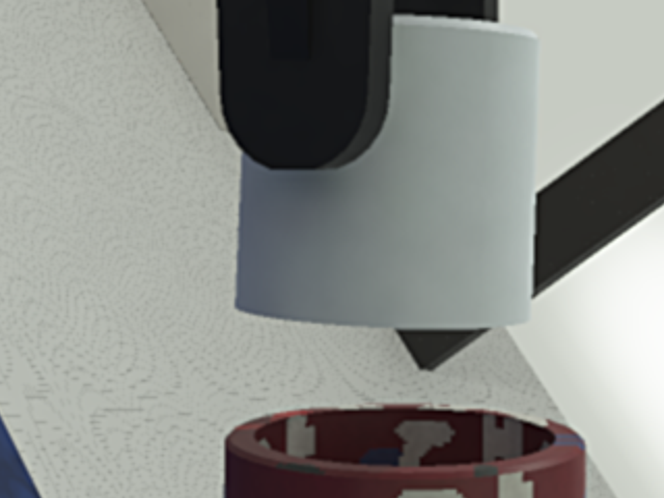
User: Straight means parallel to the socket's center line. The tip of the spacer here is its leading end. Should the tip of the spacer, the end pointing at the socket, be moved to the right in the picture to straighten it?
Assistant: Yes

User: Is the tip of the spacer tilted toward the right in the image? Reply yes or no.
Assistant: no

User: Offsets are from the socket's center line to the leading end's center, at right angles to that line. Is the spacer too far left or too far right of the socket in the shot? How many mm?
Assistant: Left, 1.8 mm
